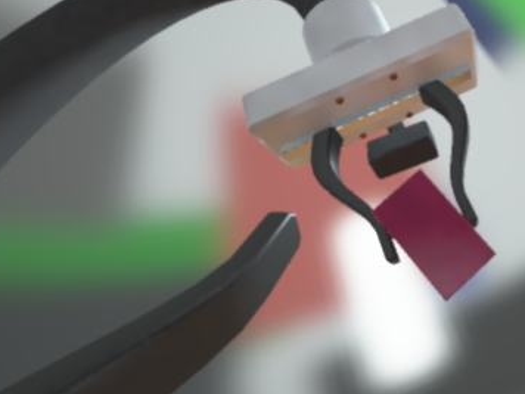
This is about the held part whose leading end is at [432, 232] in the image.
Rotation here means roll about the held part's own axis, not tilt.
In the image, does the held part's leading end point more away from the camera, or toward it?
Toward
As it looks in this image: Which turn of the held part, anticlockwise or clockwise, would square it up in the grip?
Clockwise
